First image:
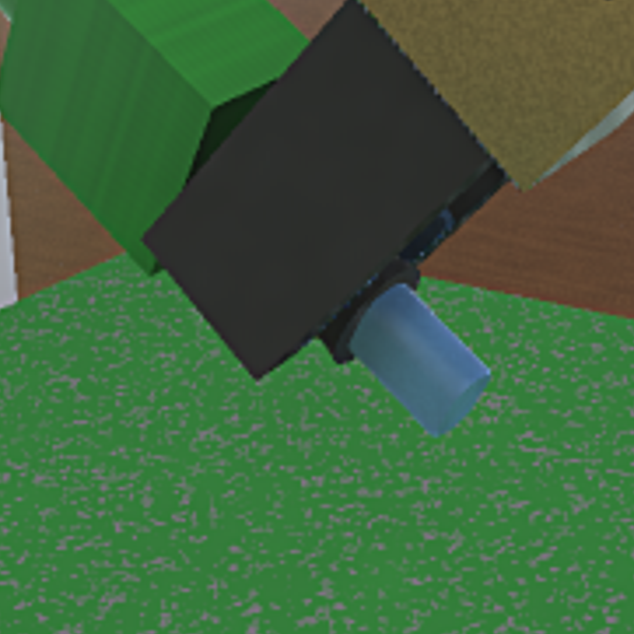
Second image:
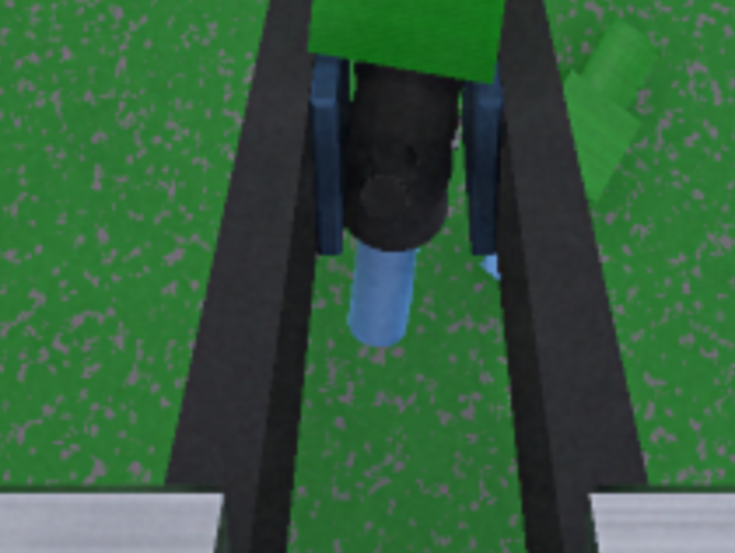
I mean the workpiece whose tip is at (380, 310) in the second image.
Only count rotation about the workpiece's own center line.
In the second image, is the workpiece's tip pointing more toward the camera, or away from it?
away
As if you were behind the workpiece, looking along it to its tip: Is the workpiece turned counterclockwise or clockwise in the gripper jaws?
clockwise
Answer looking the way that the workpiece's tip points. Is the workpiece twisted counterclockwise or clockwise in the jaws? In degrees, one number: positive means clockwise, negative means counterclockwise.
8
